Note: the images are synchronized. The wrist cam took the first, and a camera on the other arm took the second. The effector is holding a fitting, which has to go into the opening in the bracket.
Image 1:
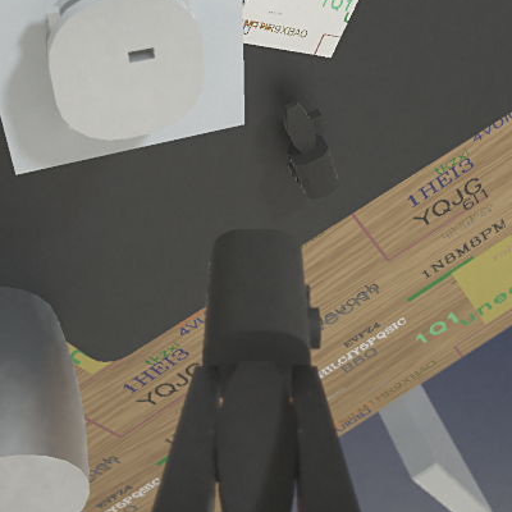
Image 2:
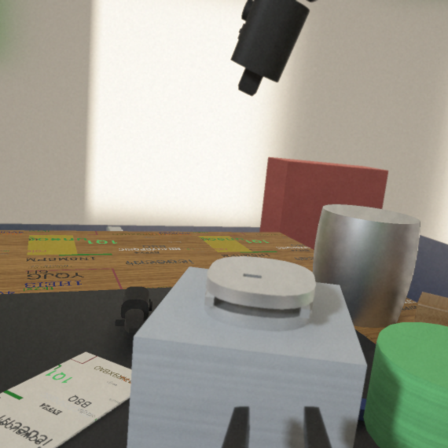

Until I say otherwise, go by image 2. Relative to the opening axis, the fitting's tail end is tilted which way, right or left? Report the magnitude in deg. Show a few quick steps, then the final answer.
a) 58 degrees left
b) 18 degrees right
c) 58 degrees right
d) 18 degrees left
Tip at [245, 93]
20 mm back along its center line: [270, 34]
If it were straight, that would be at [251, 30]
The difference has a component of 18.7 px right
At about 3.07 px/mm, that's 18.7 / 3.07 = 6.1 mm
Its tail end leans asin(6.1 / 20) = 18° that way, so its tip points left
So: b
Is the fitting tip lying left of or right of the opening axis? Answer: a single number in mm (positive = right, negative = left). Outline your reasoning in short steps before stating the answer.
Tip at [245, 93], opening at [252, 276]
Gap along the axis ≈ 62.5 mm
Pushed straight in, it lands at [227, 269]
Its miss has a component of 25.2 px left
Scale that way ≈ 2.78 px/mm
Offset = 25.2 / 2.78 = 9.1 mm
So: -9.1
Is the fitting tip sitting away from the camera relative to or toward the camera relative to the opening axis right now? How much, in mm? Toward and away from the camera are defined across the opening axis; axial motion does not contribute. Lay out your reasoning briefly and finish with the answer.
Image 2: tip at [245, 93], opening at [252, 276]
Image 1: tip at [256, 235], opening at [141, 55]
Let g be the gap along the axis, d the offset away from image 2's camera, and s the offset to the right in image 2
s ≈ -9.1 mm
In image 2 it looks 60.9 mm out along the axis: 0.95 g + 0.31 d + 0.01 s = 60.9
In image 1 it looks 40.4 mm out along the axis: 0.57 g + 0.82 d - 0.1 s = 40.4
Solving: g = 62.7 mm, d = 4.6 mm
So: away, 4.6 mm
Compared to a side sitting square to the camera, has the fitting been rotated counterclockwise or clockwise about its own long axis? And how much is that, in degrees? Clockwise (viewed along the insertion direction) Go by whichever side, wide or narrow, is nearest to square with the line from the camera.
clockwise, 8 degrees
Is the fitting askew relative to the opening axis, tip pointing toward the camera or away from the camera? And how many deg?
away, 10 degrees
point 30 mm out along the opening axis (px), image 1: [168, 127]
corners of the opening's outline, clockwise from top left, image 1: [127, 52], [153, 47], [154, 58], [129, 63]
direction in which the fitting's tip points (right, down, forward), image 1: [0.00, -0.45, 0.89]
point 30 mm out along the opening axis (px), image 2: [261, 192]
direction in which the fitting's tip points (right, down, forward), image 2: [-0.42, 0.85, 0.33]
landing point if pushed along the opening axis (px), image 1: [178, 61]
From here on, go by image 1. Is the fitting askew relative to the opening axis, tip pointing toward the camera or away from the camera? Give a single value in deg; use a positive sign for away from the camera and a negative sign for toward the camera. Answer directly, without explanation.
13
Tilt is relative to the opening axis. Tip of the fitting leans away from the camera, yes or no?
Yes
